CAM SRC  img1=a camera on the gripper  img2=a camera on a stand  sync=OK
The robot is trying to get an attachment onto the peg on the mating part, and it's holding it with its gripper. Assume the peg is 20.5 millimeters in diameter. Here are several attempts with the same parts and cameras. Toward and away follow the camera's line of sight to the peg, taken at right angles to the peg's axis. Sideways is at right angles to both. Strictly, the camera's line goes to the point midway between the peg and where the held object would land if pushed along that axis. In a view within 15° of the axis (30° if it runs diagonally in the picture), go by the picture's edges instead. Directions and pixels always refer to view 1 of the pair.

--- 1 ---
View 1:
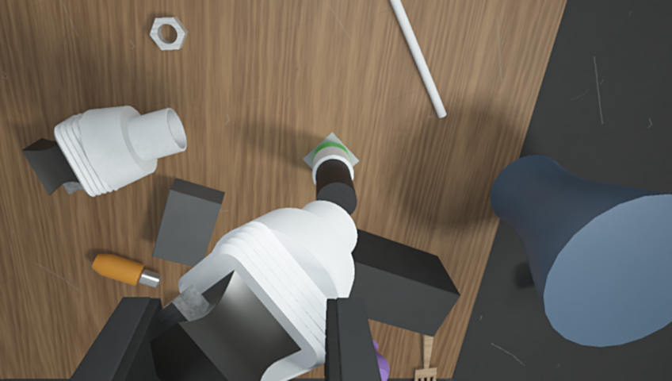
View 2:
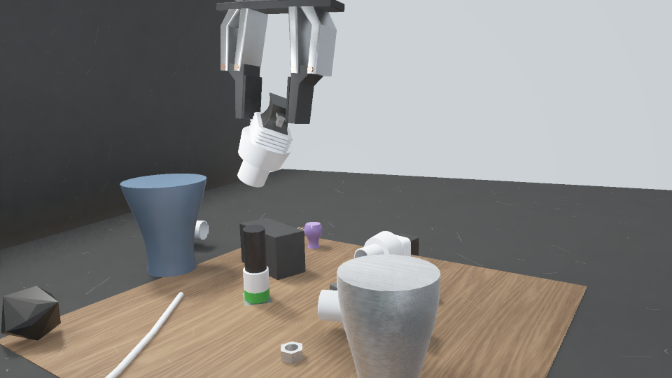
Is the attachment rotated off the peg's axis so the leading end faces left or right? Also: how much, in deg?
26° right

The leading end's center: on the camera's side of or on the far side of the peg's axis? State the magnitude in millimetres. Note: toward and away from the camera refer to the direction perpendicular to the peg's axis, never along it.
9.9 mm to the camera's side

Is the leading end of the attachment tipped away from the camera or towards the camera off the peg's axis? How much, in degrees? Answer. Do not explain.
2° towards

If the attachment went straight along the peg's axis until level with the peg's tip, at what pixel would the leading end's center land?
[323, 184]

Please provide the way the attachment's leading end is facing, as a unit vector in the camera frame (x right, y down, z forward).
[0.39, -0.39, 0.84]

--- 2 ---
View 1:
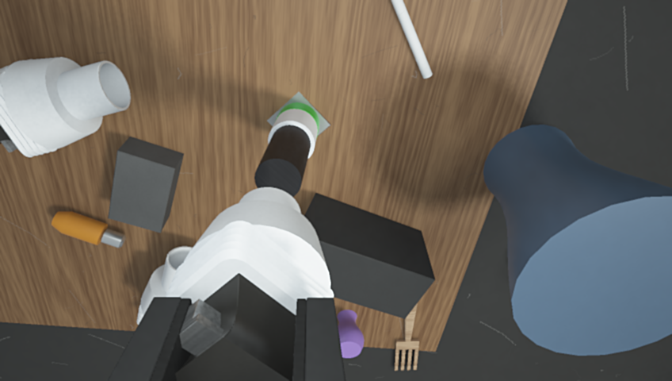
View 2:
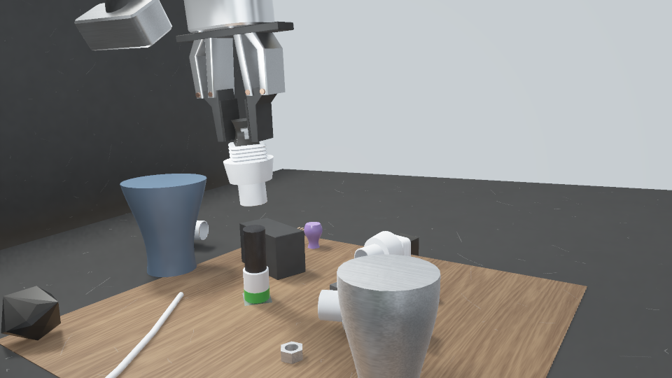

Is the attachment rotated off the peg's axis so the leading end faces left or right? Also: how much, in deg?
5° left

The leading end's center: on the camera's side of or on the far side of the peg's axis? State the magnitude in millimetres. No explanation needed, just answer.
2.0 mm to the far side

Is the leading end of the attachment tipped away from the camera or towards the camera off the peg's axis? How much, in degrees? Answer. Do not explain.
2° away

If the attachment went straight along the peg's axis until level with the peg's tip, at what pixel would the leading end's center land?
[279, 184]

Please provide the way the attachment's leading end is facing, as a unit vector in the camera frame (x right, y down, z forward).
[-0.04, -0.48, 0.87]

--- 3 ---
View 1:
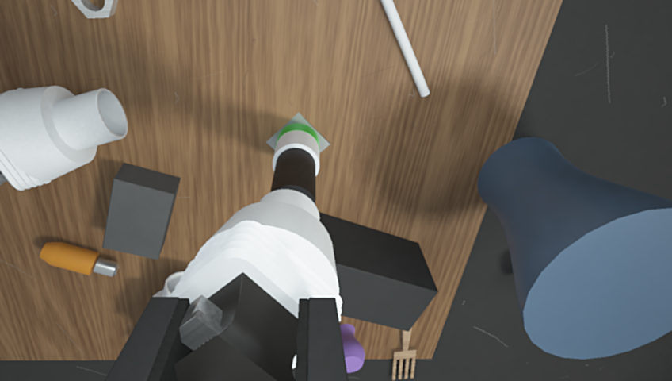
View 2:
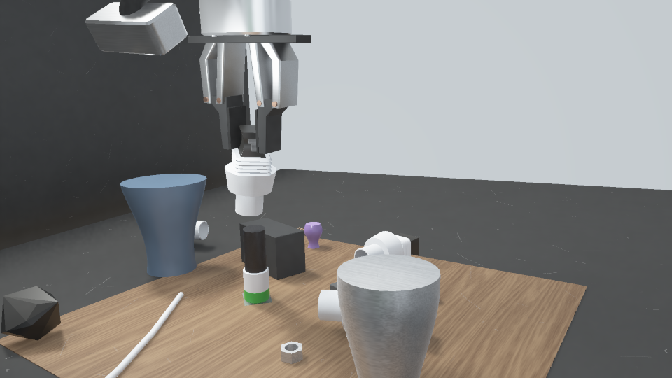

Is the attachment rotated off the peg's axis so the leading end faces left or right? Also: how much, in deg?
6° right

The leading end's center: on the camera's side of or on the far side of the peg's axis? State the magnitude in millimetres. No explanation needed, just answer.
6.2 mm to the camera's side

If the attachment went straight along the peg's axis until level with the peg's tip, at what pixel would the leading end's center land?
[290, 193]

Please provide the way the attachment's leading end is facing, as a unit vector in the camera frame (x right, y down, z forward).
[0.07, -0.47, 0.88]
